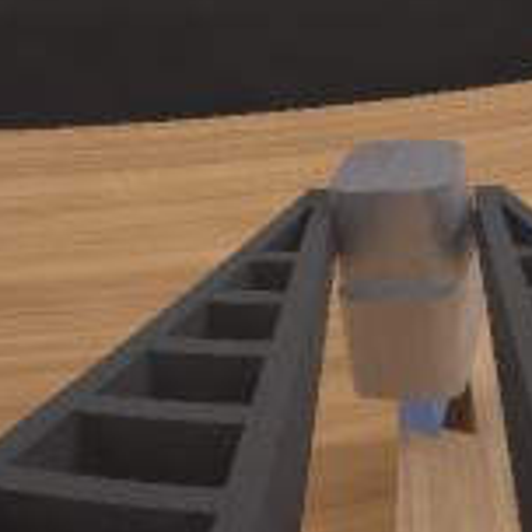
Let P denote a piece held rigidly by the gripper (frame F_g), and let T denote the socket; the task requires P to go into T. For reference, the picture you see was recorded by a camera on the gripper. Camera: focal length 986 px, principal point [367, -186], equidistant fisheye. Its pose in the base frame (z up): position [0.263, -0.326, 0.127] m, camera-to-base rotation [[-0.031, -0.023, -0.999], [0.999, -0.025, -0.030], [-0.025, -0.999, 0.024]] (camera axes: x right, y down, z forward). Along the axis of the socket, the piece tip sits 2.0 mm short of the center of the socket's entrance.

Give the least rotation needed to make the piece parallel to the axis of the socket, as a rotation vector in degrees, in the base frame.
[-6, -3, 0]
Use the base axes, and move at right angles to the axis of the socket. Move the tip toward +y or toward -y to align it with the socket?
+y
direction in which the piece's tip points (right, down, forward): [0.12, 0.99, 0.03]
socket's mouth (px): [454, 405]
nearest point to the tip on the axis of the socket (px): [455, 395]
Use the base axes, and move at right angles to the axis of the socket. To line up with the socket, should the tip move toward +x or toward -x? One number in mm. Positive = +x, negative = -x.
-2.9
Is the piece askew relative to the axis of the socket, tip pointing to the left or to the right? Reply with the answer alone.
right
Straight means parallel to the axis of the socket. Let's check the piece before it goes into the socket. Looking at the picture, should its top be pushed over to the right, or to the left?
Right
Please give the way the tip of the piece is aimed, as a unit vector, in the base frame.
[-0.05, 0.10, -0.99]
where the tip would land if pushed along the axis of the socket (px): [429, 416]
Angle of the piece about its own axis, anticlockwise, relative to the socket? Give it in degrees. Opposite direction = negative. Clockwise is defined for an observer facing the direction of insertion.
-12
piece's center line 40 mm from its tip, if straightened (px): [427, 172]
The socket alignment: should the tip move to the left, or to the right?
right
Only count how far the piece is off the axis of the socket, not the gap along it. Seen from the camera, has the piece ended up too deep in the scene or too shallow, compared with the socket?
Too shallow
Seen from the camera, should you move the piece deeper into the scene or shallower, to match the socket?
Deeper
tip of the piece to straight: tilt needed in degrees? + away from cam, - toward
-3°
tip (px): [429, 405]
